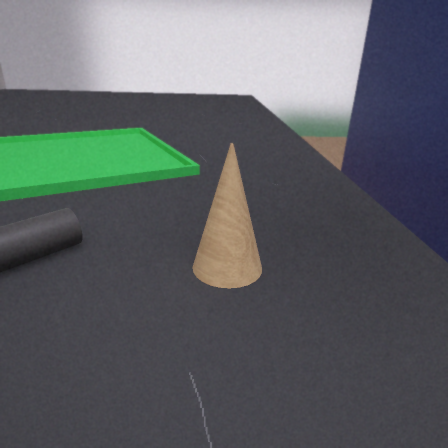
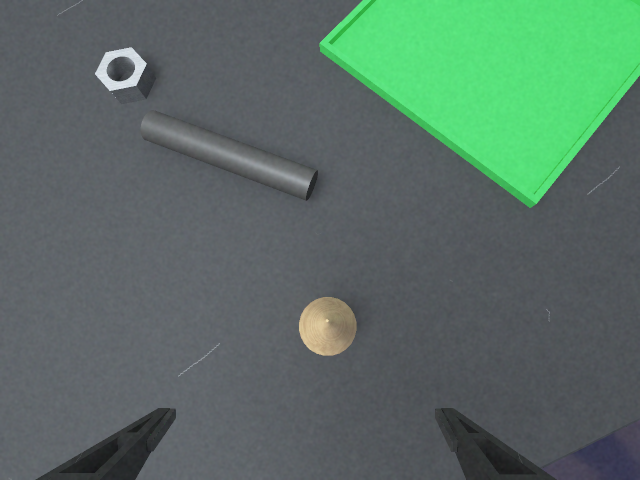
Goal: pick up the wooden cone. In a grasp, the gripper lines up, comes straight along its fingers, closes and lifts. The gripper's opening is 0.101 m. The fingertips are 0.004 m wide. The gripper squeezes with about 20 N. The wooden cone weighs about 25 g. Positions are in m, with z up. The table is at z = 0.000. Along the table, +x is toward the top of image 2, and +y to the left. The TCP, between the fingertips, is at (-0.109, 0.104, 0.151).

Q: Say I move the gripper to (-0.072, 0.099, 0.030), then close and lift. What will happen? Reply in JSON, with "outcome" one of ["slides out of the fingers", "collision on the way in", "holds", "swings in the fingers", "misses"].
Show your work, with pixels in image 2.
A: Open fingertips: (251, 327) and (396, 326)
Their height above the table: 0.030 m
Way in: clear.
The fingers overlap it by 0.023 m from their tips.
Width at the pads: 0.027 m
Once gripped, the pads press on it about 15° from head-on.
Weight: about 25 g
Center of mass: (327, 324)
The pads can hold that.
Answer: {"outcome": "holds"}
